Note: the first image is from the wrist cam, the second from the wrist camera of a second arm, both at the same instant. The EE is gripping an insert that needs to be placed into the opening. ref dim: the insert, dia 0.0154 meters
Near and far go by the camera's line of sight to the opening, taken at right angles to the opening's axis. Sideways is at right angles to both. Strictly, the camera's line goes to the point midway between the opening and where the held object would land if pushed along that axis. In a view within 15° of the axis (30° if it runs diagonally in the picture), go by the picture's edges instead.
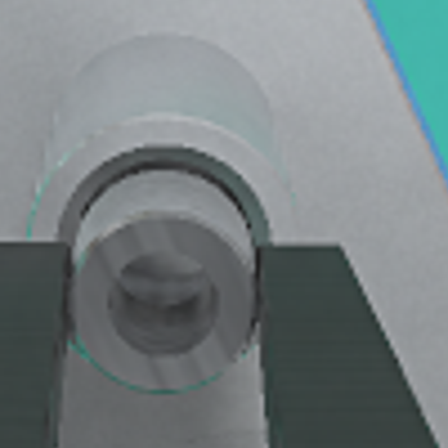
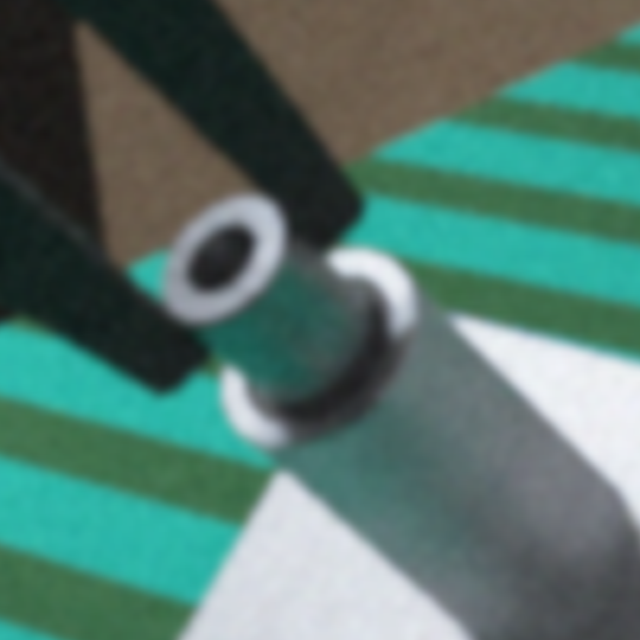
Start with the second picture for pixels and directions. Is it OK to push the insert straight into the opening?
Yes. It's lined up and straight, so guide it straight in.
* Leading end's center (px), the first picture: (163, 256)
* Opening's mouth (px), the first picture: (163, 251)
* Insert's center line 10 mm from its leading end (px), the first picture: (163, 286)
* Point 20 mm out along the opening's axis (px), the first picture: (163, 311)
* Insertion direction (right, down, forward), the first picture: [0.01, -0.18, 0.98]
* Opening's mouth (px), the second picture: (317, 347)
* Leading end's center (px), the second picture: (306, 337)
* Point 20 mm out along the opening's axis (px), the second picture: (210, 247)
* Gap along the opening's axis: 2.1 mm
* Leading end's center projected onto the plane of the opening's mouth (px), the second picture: (317, 348)
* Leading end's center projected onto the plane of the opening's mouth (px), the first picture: (163, 251)
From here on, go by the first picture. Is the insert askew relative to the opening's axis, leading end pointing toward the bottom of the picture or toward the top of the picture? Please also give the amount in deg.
0.0°
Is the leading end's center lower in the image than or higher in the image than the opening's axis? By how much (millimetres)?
0.0 mm
